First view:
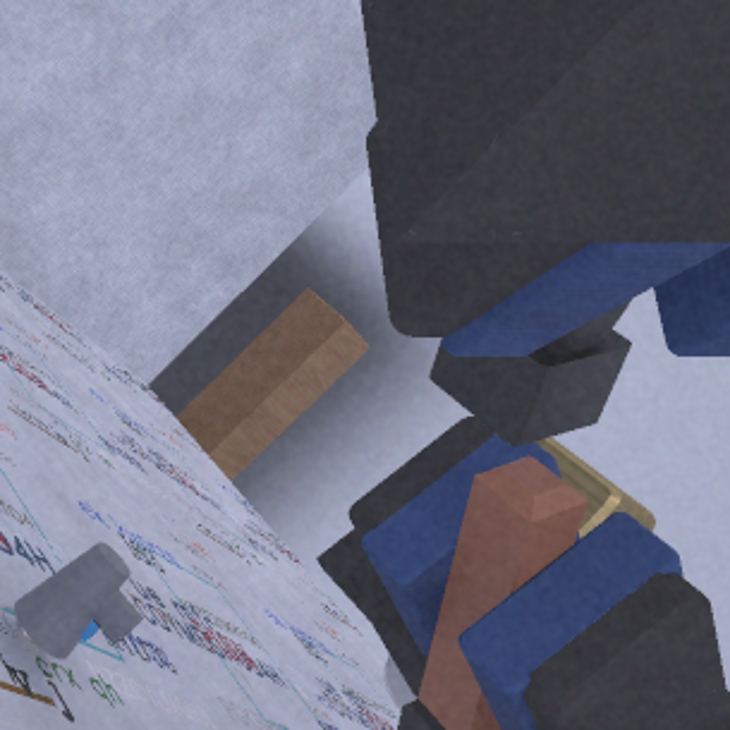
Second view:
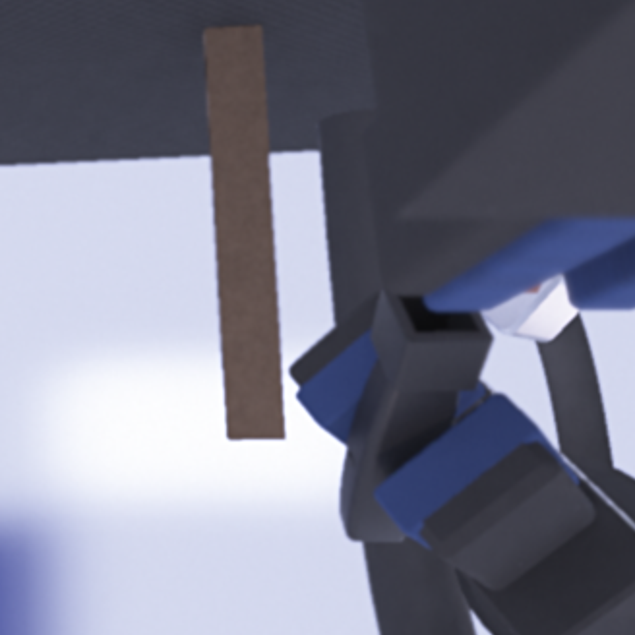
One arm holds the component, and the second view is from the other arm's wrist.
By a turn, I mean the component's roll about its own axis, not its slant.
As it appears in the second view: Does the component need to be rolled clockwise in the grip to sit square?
no

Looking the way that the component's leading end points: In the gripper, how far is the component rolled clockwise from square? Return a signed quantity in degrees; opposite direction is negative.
-23.2

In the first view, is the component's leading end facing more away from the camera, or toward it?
away
